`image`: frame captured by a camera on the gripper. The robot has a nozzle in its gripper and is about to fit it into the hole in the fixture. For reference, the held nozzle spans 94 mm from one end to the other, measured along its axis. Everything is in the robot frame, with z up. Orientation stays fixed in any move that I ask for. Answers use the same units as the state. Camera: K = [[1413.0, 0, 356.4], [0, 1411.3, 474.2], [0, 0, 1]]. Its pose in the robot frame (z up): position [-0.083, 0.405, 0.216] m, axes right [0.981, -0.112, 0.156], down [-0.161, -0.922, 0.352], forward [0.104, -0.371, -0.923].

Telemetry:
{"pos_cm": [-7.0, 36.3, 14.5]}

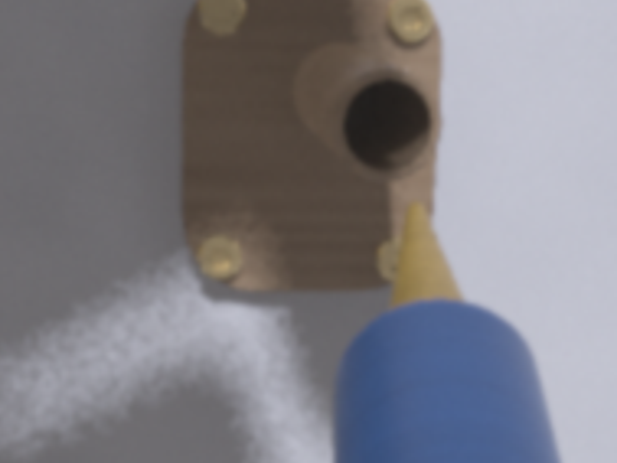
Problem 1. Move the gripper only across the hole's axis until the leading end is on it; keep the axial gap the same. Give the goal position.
[-6.8, 36.8, 14.5]
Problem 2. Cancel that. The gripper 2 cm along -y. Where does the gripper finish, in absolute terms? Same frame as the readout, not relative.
[-7.0, 34.3, 14.5]
